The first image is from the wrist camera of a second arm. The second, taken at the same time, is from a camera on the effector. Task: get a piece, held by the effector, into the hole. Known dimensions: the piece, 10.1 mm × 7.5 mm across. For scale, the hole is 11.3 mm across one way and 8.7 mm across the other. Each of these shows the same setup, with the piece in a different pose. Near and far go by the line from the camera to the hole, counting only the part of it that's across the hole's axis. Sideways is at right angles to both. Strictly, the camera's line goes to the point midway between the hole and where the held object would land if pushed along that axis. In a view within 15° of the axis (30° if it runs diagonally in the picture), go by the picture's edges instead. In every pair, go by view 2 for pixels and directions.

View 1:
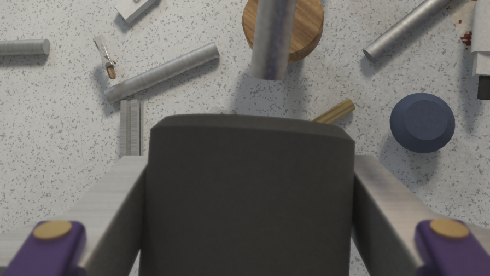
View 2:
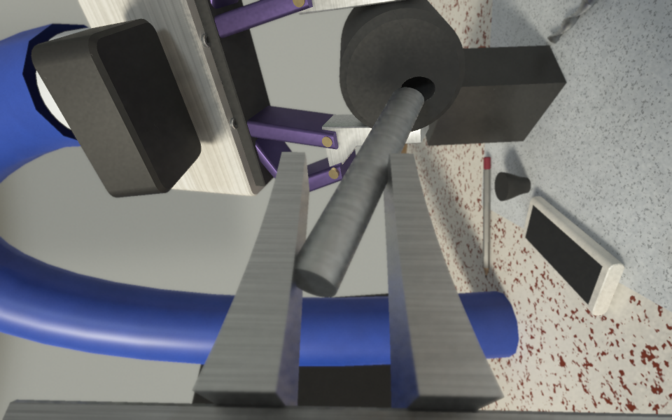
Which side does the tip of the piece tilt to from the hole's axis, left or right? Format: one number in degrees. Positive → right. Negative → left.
22
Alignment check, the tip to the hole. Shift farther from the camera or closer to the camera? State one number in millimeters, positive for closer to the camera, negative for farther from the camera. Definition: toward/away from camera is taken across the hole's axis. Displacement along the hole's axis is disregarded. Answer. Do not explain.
-3.1
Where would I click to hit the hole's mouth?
(417, 90)
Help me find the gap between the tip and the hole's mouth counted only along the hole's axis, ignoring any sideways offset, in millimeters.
10.6

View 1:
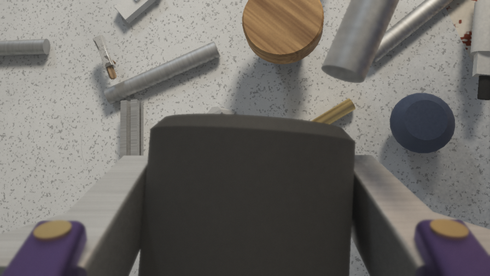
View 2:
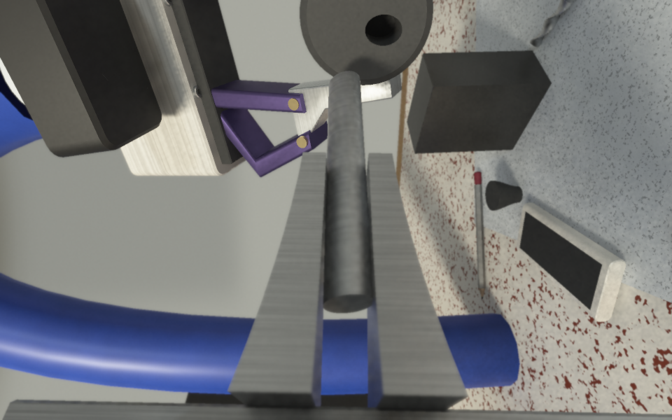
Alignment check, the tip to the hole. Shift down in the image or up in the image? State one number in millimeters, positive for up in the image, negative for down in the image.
13.6
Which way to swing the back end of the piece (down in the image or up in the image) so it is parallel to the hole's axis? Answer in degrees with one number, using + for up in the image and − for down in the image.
20
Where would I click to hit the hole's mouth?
(383, 30)
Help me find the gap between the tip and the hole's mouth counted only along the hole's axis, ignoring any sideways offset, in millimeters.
9.8

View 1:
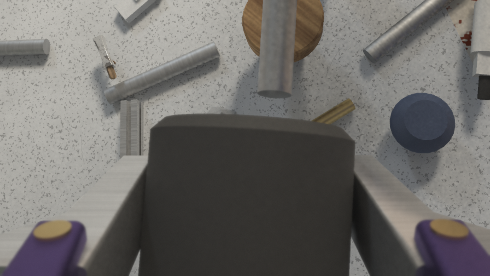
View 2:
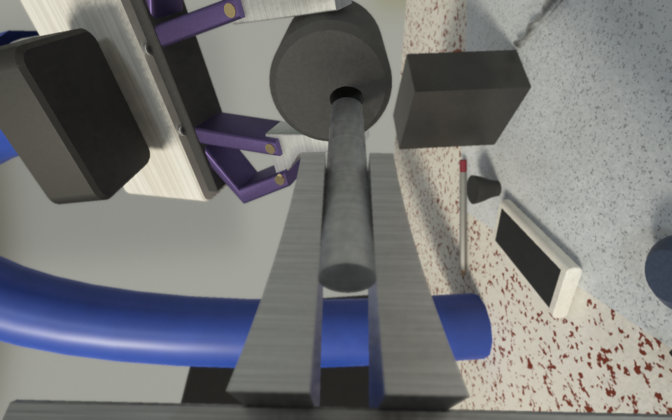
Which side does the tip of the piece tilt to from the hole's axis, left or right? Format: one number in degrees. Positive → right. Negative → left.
0
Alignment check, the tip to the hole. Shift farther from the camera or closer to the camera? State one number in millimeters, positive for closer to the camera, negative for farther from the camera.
0.0
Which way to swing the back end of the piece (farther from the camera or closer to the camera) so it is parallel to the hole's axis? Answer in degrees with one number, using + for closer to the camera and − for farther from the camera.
0
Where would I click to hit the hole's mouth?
(346, 99)
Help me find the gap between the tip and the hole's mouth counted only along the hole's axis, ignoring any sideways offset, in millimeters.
7.7

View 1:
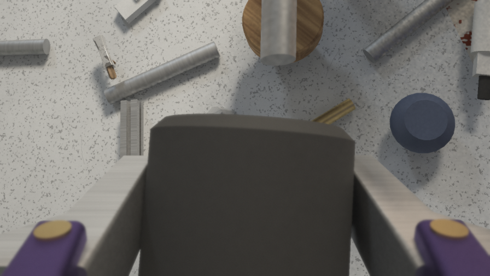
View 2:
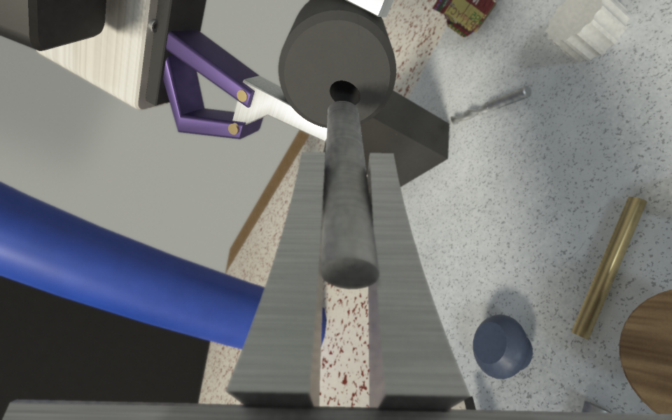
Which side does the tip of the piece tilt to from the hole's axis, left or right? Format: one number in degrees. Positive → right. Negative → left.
-1
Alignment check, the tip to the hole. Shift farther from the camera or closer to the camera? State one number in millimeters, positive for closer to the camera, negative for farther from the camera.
0.1
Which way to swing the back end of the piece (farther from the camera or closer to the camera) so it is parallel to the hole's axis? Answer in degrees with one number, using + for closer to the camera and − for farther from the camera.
-2
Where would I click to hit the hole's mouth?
(345, 94)
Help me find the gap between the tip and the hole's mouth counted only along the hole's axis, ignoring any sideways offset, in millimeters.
15.2

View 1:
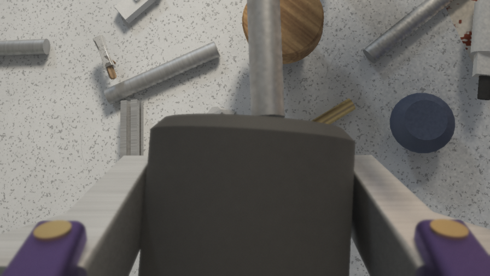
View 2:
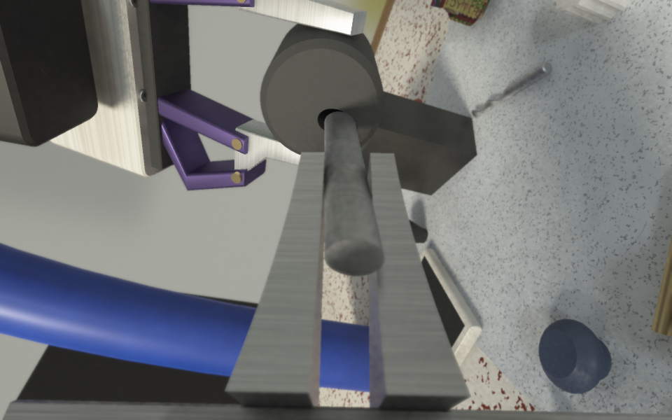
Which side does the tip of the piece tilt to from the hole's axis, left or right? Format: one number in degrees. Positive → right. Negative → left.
-2
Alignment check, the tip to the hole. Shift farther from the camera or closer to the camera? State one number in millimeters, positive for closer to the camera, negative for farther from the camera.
-0.7
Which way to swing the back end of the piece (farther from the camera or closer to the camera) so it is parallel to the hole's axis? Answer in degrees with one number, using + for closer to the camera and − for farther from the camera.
-6
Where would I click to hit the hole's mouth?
(334, 121)
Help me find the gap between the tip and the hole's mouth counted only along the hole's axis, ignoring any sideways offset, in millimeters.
2.7
